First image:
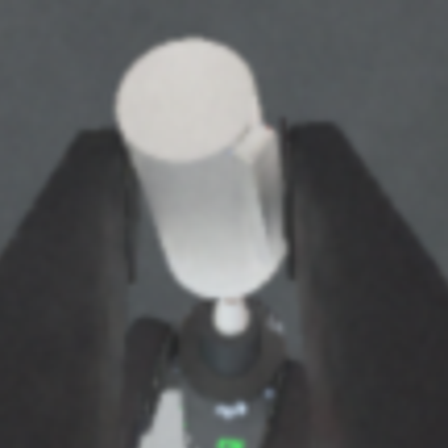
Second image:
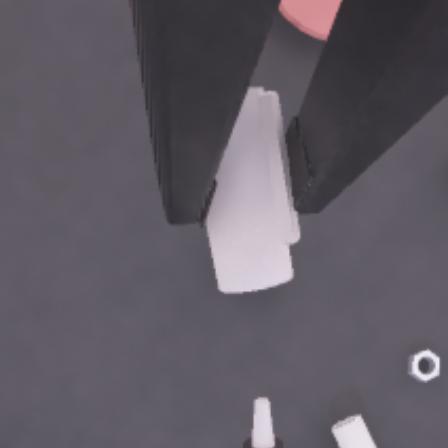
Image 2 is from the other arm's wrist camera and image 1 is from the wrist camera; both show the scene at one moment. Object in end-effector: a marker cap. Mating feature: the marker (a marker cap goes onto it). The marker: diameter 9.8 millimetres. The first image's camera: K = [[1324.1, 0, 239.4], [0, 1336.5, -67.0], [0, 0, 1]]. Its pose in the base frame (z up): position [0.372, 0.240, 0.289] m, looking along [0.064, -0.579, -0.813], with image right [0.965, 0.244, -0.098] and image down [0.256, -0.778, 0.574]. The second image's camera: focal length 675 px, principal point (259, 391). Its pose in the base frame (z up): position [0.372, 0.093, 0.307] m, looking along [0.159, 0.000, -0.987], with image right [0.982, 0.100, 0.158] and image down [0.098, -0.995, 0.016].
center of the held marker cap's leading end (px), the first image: (225, 243)
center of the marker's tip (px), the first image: (231, 295)
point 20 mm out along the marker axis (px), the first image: (232, 247)
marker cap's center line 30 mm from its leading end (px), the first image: (191, 118)
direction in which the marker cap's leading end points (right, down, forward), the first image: [0.11, 0.62, 0.77]
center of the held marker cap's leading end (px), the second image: (256, 283)
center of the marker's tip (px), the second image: (261, 400)
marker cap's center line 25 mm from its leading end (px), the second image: (231, 148)
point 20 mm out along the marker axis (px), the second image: (259, 310)
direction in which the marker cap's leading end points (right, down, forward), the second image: [0.18, 0.93, 0.33]
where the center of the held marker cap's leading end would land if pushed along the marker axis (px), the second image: (259, 404)
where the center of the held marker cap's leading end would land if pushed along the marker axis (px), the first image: (224, 306)
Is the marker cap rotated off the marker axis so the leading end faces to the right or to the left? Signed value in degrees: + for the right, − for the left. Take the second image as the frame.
9
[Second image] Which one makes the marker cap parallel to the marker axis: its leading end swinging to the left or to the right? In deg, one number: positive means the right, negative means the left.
-9
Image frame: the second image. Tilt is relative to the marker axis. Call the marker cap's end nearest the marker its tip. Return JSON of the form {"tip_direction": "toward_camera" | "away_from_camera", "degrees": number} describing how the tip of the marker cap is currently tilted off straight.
{"tip_direction": "toward_camera", "degrees": 4}
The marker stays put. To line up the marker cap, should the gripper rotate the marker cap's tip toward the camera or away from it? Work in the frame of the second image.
Rotate the tip 4° away from the camera.
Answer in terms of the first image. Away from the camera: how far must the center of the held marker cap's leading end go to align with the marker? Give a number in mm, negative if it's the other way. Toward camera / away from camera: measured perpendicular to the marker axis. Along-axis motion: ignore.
1
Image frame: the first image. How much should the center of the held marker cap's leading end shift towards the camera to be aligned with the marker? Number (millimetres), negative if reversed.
-1
